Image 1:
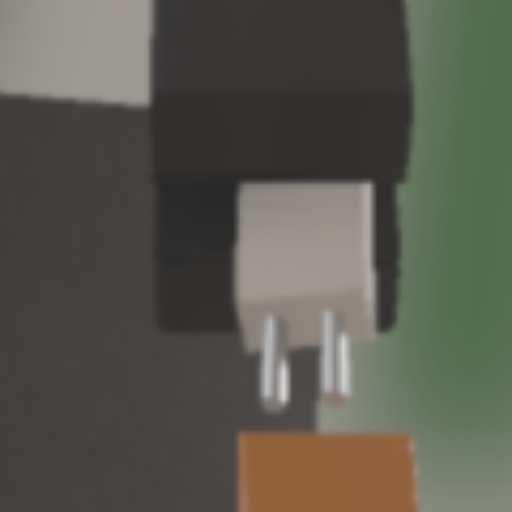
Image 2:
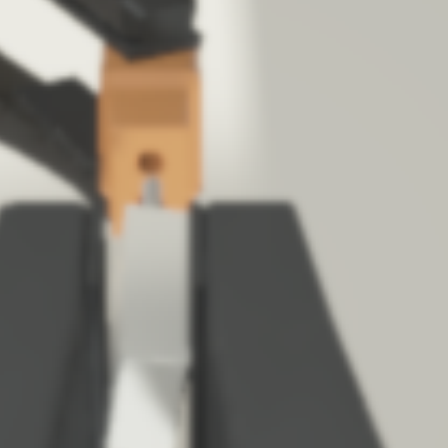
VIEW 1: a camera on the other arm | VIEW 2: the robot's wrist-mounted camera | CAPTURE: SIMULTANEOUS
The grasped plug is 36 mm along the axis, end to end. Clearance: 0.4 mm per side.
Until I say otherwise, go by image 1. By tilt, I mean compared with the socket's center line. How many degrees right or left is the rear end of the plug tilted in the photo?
2° right.
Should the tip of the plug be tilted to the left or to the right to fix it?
The tip should be tilted to the right.
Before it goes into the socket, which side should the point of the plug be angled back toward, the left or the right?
It should be angled back toward the right.
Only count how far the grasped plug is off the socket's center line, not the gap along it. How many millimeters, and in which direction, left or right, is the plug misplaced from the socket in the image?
1.3 mm, left
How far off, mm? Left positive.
1.3 mm
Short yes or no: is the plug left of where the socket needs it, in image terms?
Yes
